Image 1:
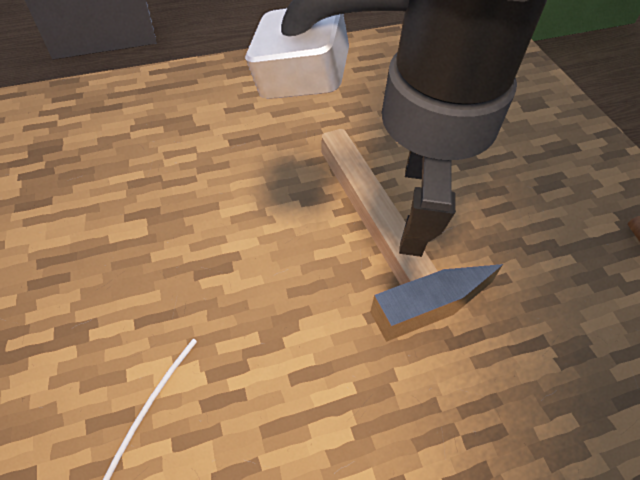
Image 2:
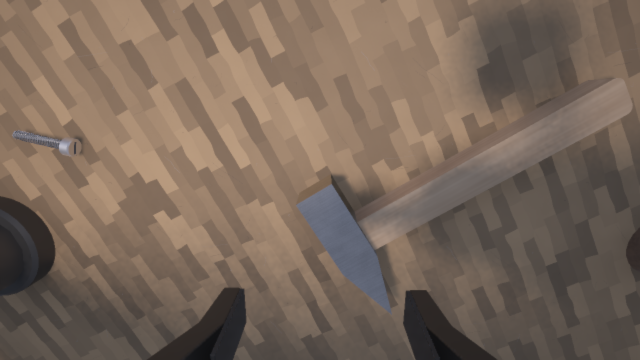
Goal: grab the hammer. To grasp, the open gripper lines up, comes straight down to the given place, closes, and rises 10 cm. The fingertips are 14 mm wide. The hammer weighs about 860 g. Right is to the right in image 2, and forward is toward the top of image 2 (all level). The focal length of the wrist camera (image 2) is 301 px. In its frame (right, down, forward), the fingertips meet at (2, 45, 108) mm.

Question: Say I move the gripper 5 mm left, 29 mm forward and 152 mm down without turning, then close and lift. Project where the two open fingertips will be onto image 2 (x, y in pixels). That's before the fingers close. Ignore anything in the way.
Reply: (285, 153) and (354, 153)

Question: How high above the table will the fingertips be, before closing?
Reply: 4 mm

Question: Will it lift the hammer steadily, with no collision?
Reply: No

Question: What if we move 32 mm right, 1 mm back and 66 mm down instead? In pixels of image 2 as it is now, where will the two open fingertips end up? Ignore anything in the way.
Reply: (331, 232) and (431, 233)

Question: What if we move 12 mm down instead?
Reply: (253, 285) and (396, 287)

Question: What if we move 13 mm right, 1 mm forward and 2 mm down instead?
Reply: (281, 298) and (438, 300)

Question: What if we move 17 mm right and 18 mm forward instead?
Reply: (291, 260) and (457, 262)

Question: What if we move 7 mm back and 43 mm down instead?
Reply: (268, 259) and (381, 261)

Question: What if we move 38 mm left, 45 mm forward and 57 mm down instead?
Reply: (193, 155) and (305, 155)

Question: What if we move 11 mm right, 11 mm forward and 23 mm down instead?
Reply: (284, 248) and (418, 249)
